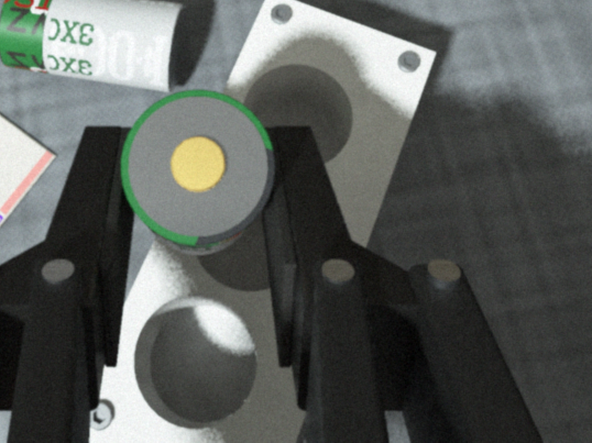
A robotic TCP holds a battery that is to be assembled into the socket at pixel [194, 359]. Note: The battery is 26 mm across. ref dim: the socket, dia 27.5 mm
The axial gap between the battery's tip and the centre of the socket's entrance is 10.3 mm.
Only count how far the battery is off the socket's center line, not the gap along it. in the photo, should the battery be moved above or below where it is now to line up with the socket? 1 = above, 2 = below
2
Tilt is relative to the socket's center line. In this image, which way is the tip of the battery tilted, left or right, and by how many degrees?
Left, 3.8 degrees
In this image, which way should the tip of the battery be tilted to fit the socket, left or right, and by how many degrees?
Right, 3.8 degrees
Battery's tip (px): (198, 195)
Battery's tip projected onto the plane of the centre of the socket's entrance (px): (200, 204)
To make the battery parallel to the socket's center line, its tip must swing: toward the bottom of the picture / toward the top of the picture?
Down
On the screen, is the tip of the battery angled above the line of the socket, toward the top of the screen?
Yes
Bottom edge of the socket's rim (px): (194, 429)
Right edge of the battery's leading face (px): (254, 195)
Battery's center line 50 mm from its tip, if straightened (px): (178, 132)
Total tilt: 7.3 deg
